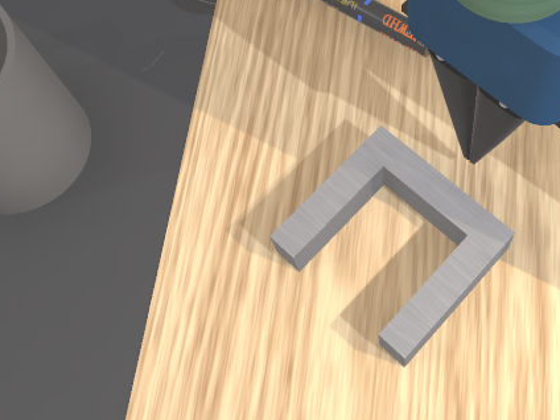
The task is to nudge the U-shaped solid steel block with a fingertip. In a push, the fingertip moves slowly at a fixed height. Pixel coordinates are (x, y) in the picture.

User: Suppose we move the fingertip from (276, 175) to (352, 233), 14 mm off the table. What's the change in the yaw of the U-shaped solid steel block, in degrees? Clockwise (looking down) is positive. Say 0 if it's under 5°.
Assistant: -11

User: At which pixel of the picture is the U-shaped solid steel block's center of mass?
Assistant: (403, 230)
